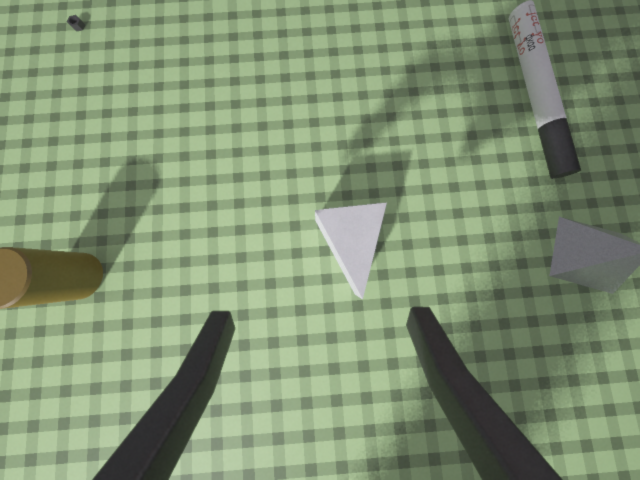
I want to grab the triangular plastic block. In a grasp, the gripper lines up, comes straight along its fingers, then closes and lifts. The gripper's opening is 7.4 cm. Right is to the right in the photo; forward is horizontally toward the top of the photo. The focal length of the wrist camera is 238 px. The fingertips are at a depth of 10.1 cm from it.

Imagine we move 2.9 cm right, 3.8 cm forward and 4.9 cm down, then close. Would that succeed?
Yes
